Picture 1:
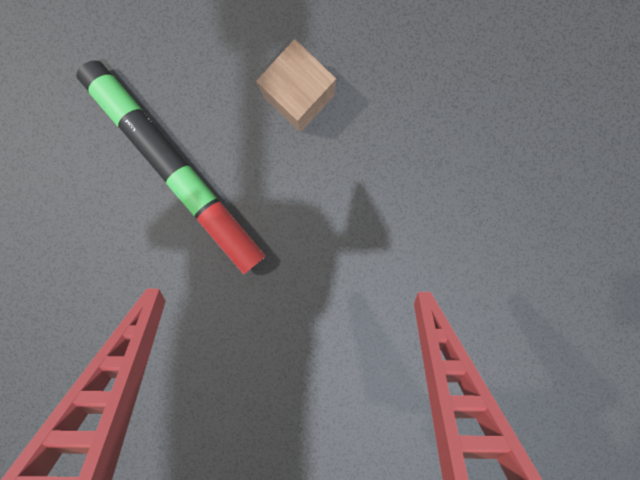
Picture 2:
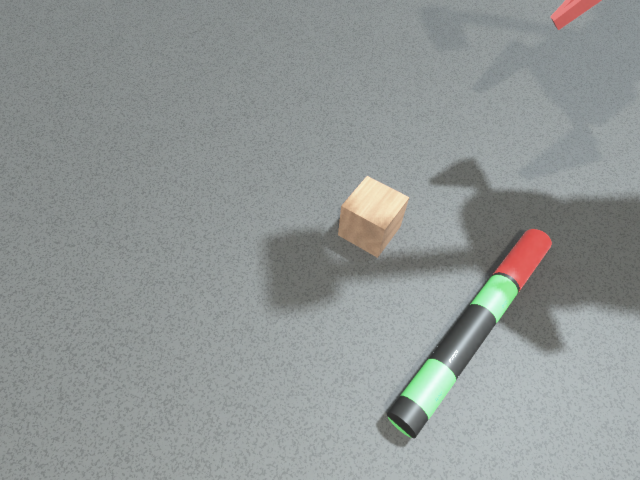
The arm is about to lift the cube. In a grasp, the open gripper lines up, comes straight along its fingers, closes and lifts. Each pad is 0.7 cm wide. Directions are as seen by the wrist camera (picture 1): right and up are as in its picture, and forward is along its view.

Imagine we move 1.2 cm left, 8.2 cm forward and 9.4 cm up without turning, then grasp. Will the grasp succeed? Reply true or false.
false

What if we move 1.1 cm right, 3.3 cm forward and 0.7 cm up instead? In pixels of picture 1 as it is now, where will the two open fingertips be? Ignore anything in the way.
(223, 266) and (423, 268)

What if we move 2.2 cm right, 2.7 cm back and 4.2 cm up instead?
(205, 146) and (528, 150)
